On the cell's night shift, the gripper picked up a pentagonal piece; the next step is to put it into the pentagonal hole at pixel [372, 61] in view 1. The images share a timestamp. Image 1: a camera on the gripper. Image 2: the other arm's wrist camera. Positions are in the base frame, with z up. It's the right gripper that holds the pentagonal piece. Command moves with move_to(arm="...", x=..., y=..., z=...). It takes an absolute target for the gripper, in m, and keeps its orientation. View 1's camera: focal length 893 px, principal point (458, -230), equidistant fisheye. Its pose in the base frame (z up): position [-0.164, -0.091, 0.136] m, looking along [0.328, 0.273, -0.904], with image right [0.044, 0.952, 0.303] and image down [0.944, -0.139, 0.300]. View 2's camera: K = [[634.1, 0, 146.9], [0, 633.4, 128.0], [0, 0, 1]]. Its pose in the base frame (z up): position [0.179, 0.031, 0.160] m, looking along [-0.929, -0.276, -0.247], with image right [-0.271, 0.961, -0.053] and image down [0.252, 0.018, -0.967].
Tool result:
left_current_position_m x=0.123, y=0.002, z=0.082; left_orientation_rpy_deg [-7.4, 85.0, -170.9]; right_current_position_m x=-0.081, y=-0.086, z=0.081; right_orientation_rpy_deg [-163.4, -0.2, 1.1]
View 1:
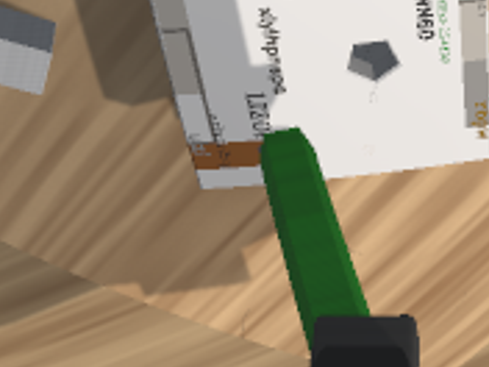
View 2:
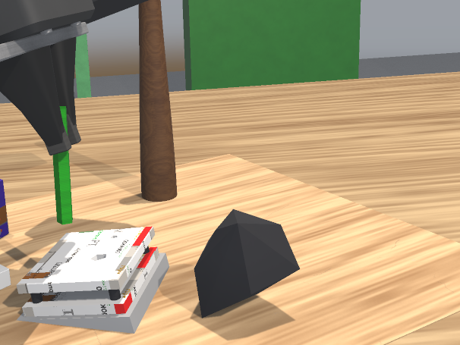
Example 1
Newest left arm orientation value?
[-7.4, 85.0, -170.9]
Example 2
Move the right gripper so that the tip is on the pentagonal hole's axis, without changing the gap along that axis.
move_to(arm="right", x=-0.080, y=-0.073, z=0.083)
